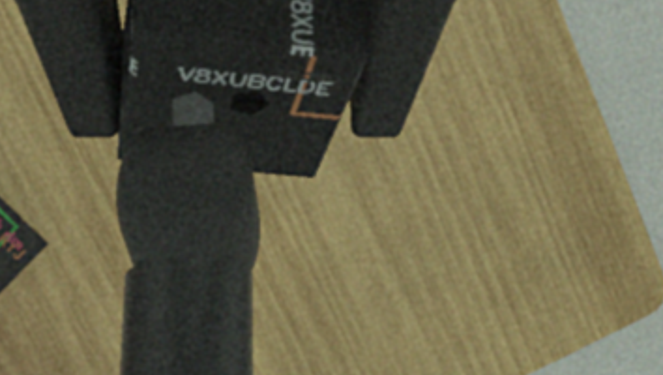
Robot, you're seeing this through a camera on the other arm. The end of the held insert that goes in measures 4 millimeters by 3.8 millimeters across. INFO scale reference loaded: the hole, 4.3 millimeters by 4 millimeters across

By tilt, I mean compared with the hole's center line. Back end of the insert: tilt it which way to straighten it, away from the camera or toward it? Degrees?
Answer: Away from the camera, 5°
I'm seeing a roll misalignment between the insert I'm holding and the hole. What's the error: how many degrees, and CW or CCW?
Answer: 16° CCW
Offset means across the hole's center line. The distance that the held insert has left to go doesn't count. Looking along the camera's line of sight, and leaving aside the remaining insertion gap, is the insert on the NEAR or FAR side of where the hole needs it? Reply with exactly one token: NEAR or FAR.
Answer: NEAR
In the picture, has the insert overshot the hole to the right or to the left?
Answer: It has overshot to the left.
